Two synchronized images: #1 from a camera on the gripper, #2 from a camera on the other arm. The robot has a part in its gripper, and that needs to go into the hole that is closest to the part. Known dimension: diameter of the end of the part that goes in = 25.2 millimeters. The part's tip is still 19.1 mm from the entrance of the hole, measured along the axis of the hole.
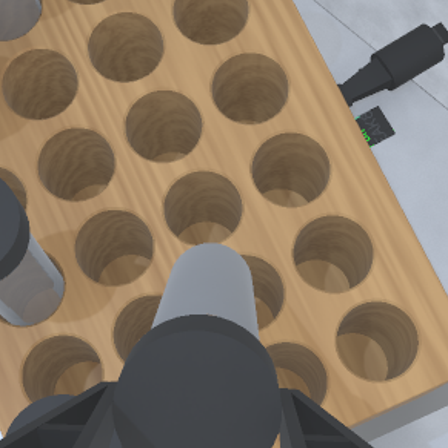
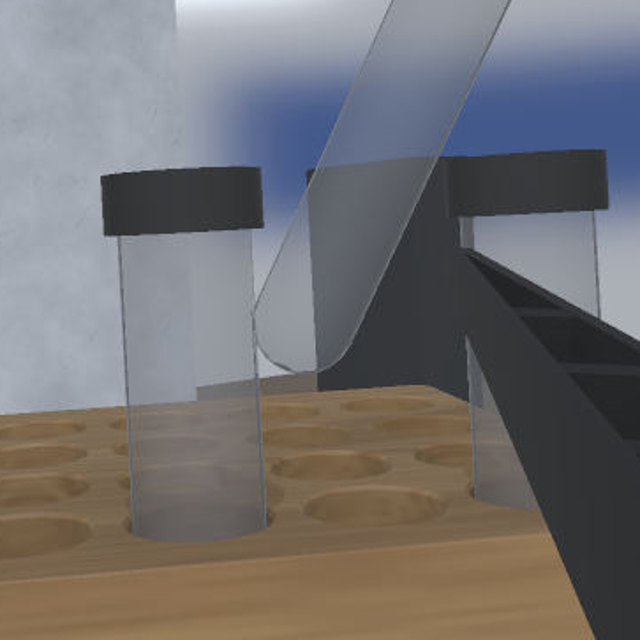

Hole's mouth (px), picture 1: (243, 292)
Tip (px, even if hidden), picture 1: (211, 276)
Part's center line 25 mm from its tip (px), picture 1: (209, 294)
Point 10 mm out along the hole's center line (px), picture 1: (244, 285)
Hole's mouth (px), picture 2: (298, 434)
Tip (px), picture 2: (282, 367)
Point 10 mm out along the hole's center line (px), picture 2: (295, 396)
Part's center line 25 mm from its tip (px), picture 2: (324, 276)
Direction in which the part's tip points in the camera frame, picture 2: [-0.39, 0.91, 0.15]
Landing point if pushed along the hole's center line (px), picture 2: (287, 443)
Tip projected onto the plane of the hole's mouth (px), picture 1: (212, 291)

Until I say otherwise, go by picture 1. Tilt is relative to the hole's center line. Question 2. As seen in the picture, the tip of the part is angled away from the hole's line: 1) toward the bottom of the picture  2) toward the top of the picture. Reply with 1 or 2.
2

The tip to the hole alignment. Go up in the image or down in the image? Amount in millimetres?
0 mm

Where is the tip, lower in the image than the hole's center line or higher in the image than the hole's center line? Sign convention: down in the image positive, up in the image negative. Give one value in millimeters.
0

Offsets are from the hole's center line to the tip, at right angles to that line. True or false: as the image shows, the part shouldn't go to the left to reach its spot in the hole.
True

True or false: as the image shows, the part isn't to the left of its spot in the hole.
False

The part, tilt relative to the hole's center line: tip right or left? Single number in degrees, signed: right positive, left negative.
1
